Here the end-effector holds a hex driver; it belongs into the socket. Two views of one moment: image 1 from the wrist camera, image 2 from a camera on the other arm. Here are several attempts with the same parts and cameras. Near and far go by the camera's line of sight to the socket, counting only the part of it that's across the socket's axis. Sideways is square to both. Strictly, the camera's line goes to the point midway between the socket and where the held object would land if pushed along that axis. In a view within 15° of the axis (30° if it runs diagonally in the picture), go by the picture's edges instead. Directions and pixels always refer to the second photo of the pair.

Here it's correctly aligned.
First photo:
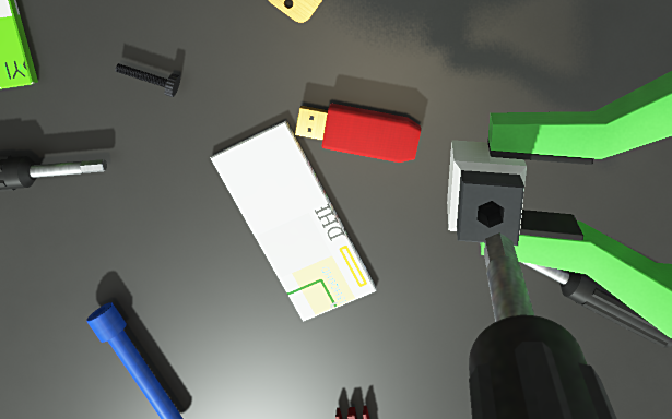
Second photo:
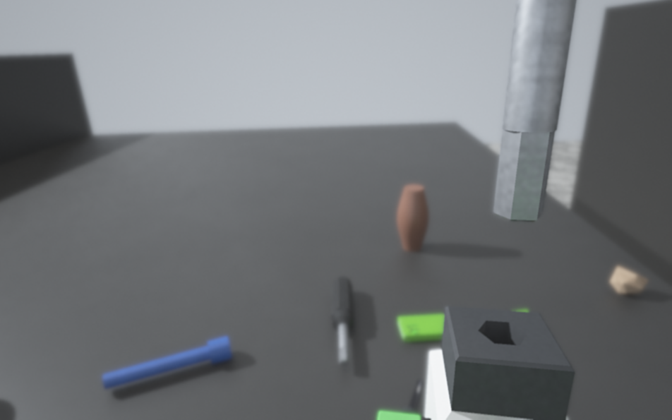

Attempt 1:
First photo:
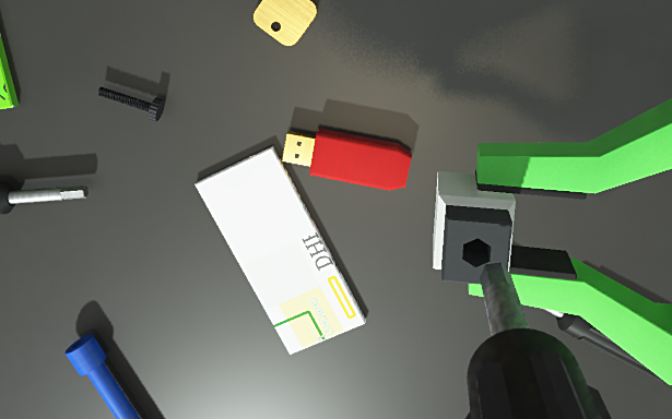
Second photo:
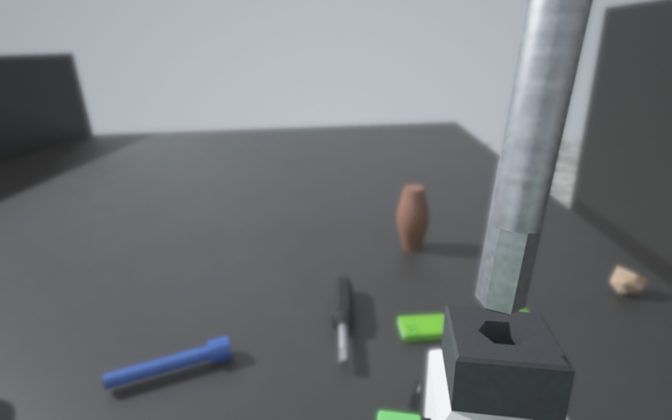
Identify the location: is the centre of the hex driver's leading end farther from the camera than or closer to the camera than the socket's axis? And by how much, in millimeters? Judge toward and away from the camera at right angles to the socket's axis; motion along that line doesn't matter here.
3.3 mm closer
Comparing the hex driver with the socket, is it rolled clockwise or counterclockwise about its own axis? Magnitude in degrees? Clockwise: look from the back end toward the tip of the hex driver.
16° clockwise
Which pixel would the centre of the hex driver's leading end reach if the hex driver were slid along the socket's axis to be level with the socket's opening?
[493, 345]
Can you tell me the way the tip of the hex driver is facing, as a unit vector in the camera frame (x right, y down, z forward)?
[-0.05, 0.95, 0.31]
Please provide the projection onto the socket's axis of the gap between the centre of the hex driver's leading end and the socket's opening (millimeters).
5.7
